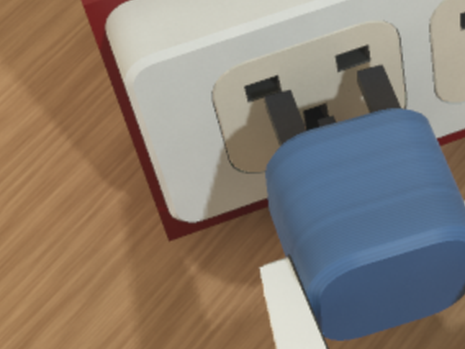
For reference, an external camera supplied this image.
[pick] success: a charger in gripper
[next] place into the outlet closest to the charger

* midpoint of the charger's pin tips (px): (324, 107)
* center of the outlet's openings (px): (313, 100)
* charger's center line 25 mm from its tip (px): (358, 194)
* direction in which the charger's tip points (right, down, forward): [-0.33, -0.80, 0.49]
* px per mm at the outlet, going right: 4.2
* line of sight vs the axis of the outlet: 50°
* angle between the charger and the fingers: 6°
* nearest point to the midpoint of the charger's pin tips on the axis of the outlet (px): (318, 110)
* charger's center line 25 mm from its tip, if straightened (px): (361, 186)
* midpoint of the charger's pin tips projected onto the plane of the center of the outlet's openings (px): (319, 97)
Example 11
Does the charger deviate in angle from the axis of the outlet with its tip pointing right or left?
right
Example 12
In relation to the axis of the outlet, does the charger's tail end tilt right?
no
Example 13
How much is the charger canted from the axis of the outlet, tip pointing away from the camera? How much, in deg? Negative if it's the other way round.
-6
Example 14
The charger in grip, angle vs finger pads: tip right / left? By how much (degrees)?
2° right
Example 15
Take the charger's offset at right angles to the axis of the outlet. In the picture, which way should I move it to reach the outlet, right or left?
left
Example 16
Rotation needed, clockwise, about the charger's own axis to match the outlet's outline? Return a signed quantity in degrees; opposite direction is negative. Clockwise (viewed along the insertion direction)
-3
